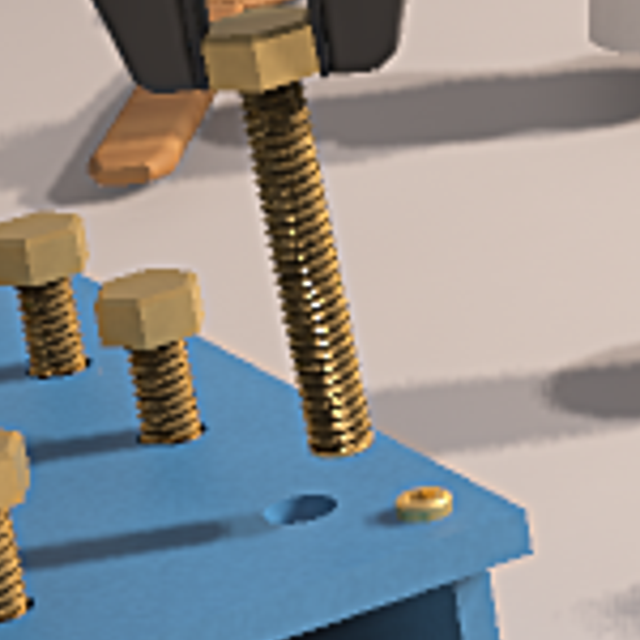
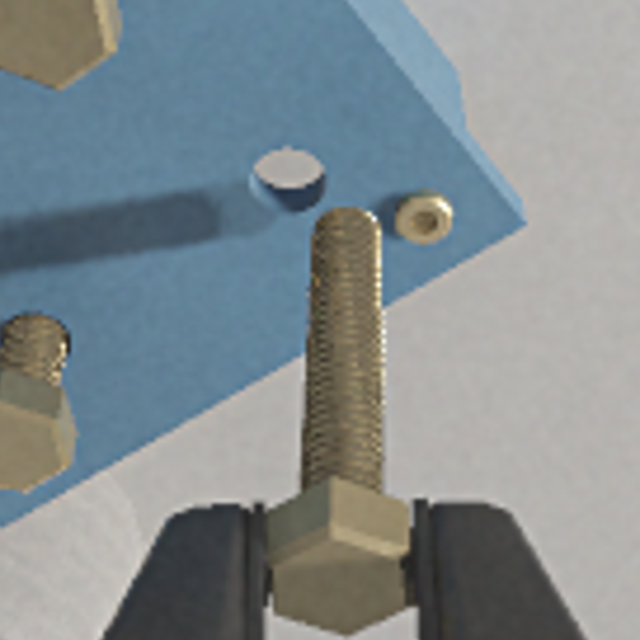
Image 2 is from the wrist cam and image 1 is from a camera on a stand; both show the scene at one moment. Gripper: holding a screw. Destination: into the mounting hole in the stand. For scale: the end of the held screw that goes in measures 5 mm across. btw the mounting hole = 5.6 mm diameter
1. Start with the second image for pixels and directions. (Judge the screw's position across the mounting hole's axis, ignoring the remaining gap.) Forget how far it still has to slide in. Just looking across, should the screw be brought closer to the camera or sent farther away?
closer
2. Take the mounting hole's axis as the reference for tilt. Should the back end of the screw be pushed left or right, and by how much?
Right, 2°
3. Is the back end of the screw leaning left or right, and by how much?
Left, 2°
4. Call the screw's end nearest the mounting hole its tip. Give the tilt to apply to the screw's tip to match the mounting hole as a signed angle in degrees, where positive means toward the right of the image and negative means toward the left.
-2°
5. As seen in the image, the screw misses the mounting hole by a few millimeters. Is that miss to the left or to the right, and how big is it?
To the right, 4 mm
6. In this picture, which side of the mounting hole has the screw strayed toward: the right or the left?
It has strayed toward the right.
